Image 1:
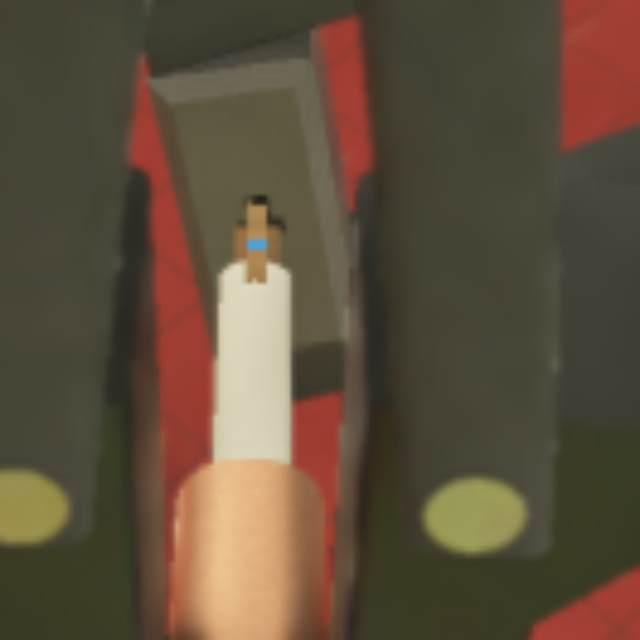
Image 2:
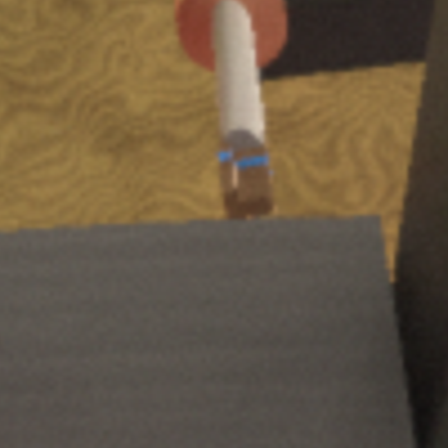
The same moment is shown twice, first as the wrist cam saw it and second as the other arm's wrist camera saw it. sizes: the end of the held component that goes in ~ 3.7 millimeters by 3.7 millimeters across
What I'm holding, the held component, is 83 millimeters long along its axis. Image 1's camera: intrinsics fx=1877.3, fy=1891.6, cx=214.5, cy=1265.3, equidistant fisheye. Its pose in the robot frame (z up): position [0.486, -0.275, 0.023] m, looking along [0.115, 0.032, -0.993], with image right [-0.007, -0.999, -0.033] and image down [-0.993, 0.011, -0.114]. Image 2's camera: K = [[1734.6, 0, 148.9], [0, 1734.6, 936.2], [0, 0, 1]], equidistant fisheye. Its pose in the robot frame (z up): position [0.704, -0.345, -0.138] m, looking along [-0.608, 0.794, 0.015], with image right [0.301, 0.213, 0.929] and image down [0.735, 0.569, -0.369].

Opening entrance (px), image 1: (259, 215)
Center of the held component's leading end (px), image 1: (256, 220)
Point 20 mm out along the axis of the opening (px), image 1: (262, 339)
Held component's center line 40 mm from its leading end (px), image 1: (250, 534)
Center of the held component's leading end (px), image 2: (249, 209)
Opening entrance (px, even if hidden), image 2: (171, 290)
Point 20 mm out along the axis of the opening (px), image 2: (174, 160)
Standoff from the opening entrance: 10 mm
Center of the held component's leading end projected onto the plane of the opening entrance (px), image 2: (252, 280)
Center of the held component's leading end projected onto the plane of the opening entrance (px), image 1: (255, 160)
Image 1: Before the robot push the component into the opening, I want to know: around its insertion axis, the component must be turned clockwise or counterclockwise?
Counterclockwise
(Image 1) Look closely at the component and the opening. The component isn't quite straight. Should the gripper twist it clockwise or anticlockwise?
anticlockwise
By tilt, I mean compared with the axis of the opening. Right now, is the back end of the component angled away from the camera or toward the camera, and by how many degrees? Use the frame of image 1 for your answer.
Away from the camera, 2 degrees
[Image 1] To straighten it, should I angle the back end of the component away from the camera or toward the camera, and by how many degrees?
Toward the camera, 2 degrees
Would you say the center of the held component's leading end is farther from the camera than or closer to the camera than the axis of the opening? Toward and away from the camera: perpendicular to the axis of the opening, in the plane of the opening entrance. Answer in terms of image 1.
Closer
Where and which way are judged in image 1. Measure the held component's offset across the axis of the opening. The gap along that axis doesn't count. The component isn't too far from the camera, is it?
No, it isn't.
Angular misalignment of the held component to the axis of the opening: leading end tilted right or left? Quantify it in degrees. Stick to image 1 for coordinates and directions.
Right, 1°
